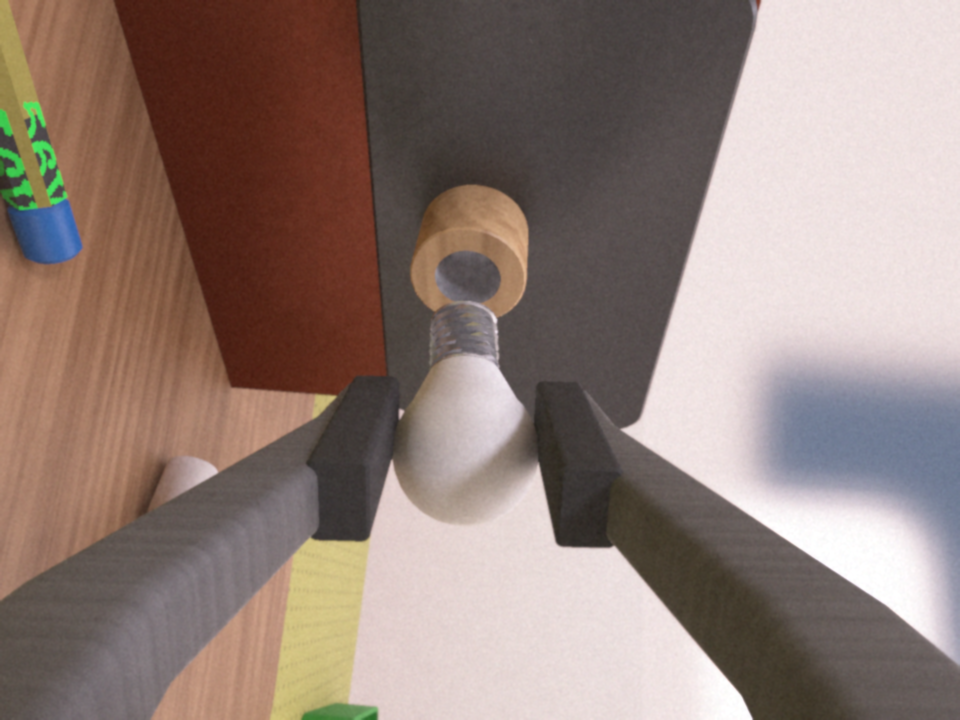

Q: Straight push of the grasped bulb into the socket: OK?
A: No. Swing the grasped bulb's back end 7 degrees left and 12 degrees to the near side, pivoting on its leading end. Shift the grasped bulb 2.1 mm to the near side. Then guide it straight in.
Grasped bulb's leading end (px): (463, 320)
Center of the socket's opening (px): (467, 278)
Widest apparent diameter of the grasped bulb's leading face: 64 px
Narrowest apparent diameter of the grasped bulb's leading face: 40 px
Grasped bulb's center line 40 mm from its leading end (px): (466, 500)
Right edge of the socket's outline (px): (500, 283)
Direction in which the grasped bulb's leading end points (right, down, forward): [-0.03, -0.82, 0.57]
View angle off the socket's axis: 36 degrees
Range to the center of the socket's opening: 15.0 cm

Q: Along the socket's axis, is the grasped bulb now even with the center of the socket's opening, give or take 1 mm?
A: No
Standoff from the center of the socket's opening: 11.8 mm
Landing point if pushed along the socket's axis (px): (468, 286)
